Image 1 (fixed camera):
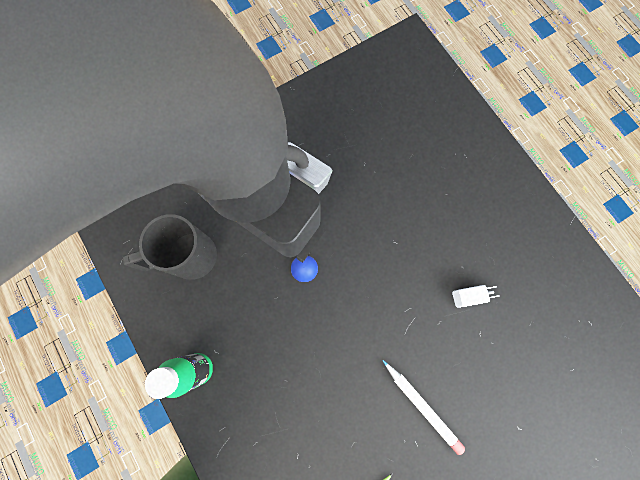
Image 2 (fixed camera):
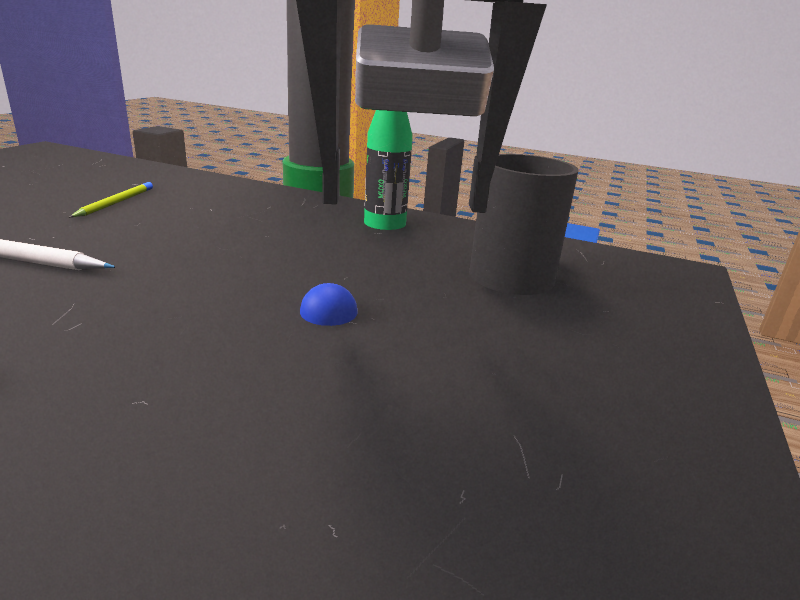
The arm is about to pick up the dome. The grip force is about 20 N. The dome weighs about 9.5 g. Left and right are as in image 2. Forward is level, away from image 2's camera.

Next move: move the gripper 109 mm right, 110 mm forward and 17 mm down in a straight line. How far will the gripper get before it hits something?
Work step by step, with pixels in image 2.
Path of the gripper's tip: (404, 204) to (534, 193)
Height above the table: 81 mm to 64 mm
After 58 mm, a finger hits the mug at (534, 174).
Answer: About 58 mm
